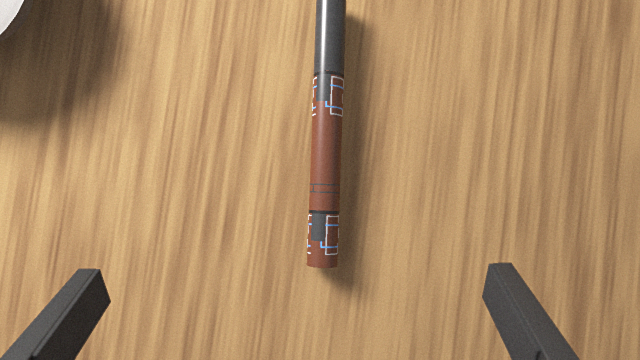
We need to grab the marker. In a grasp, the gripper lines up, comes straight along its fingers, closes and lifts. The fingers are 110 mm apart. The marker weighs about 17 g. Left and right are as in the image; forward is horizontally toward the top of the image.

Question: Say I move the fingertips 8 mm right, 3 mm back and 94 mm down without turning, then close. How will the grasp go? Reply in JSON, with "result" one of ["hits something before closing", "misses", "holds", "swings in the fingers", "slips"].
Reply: {"result": "holds"}

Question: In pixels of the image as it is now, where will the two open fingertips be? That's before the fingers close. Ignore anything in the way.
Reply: (217, 252) and (430, 249)
